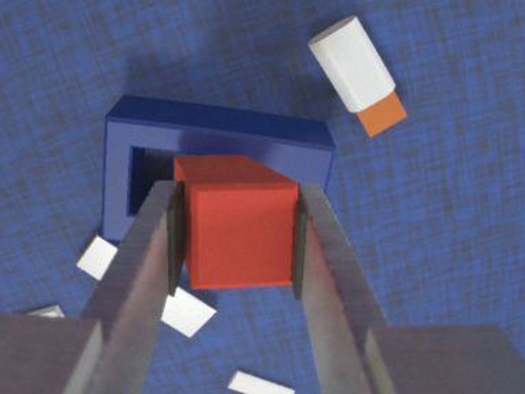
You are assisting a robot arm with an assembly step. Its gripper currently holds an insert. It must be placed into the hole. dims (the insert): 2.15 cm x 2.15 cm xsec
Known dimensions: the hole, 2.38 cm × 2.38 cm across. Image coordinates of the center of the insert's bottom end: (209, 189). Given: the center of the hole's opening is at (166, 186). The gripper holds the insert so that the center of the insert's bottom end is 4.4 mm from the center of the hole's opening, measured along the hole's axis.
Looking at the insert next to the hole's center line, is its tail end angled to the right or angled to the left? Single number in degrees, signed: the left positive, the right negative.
-6.7
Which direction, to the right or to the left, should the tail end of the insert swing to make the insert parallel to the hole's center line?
left
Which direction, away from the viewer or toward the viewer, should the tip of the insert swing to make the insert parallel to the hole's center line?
toward
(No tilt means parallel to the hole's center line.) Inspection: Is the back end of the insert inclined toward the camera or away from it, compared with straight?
The back end is inclined 17.3° toward the camera.
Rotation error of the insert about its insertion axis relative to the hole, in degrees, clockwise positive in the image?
-6.6
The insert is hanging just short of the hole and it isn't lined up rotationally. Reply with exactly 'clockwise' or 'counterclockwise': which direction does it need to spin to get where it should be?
clockwise
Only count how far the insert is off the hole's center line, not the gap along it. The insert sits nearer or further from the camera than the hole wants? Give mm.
Nearer, 5.0 mm.
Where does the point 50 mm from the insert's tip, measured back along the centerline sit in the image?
(236, 225)
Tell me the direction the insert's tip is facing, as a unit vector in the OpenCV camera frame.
[-0.07, -0.23, 0.97]
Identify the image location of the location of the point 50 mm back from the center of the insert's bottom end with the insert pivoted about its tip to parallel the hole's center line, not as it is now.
(193, 278)
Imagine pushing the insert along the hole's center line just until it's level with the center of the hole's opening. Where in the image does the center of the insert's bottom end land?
(209, 183)
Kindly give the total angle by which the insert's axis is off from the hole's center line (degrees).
18.5°
